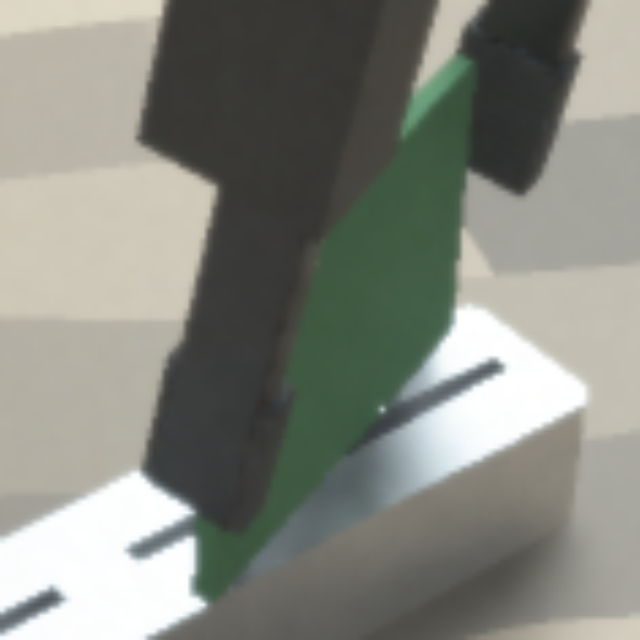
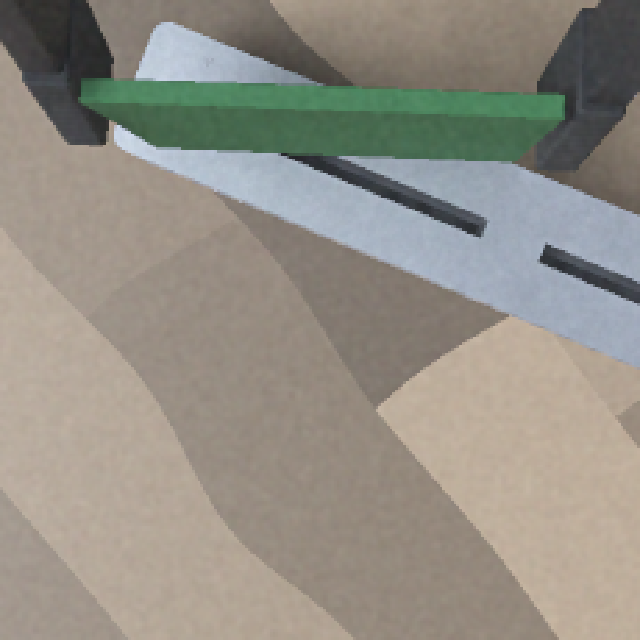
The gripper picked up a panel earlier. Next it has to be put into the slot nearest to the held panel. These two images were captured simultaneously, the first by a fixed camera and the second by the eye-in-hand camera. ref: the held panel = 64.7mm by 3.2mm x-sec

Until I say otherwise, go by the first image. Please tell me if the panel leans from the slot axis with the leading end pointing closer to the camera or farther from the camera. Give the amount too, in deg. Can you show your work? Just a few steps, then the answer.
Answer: Leading end at x=327, y=459
30 mm back along its center line: x=336, y=288
If it were straight, that would be at x=336, y=288
The difference has a component of 0.0 px farther from the camera
At about 4.96 px/mm, that's 0.0 / 4.96 = 0.0 mm
Its upper end leans asin(0.0 / 30) = 0° that way
Final answer: 0 deg
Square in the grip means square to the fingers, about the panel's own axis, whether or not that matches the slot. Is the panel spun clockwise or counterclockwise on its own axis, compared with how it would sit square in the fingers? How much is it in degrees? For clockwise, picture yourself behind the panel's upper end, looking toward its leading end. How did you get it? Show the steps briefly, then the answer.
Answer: Across its leading end, its midline runs from x=317, y=454 to x=338, y=463
Square in the fingers, that would run from x=317, y=454 to x=338, y=463
So it's rolled about 0°
Final answer: 0 deg
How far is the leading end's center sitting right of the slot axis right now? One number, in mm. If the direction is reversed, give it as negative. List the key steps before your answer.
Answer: Leading end at x=327, y=459, slot at x=321, y=456
Gap along the axis ≈ 2.6 mm
Pushed straight in, it lands at x=327, y=473
Its miss has a component of 6.1 px right
Scale that way ≈ 7.51 px/mm
Offset = 6.1 / 7.51 = 0.8 mm
Final answer: 0.8
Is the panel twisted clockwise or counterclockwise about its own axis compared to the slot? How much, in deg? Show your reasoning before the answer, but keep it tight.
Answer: Across its leading end, its midline runs from x=317, y=454 to x=338, y=463
Matched to the slot, that would run from x=320, y=452 to x=335, y=465
So it's rolled about 20° counterclockwise
Final answer: 20 deg counterclockwise
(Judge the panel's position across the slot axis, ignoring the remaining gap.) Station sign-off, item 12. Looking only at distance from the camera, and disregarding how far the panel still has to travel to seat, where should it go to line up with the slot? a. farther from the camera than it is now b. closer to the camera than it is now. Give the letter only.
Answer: a
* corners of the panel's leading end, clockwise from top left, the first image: x=433, y=323, x=453, y=331, x=212, y=607, x=190, y=597
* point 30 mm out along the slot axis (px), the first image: x=330, y=287
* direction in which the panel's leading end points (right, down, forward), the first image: [0.08, 0.79, 0.60]
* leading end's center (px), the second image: x=334, y=146
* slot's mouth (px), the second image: x=320, y=160
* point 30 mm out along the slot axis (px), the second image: x=309, y=136
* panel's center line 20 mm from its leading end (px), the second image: x=328, y=129
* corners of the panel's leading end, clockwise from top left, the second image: x=158, y=131, x=515, y=144, x=514, y=162, x=157, y=148
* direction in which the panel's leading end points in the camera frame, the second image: [0.07, -0.07, 1.00]
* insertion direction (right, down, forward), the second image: [0.07, -0.07, 1.00]
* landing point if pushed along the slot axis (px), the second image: x=334, y=148
